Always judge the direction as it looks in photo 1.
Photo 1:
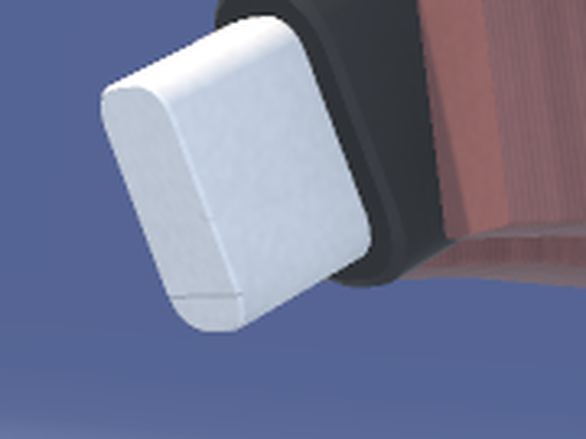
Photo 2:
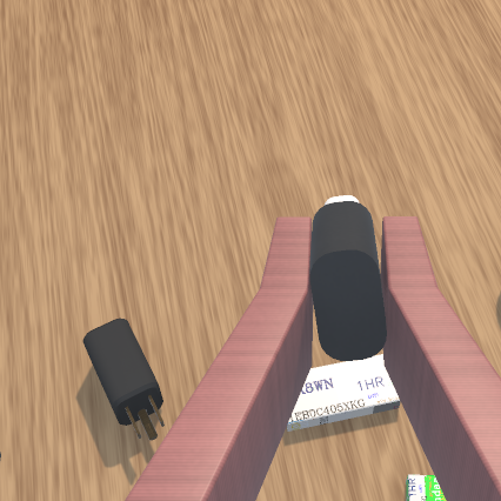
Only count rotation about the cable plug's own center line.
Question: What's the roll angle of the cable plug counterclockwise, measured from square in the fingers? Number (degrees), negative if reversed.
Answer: -7.1
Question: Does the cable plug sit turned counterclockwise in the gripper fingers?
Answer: No
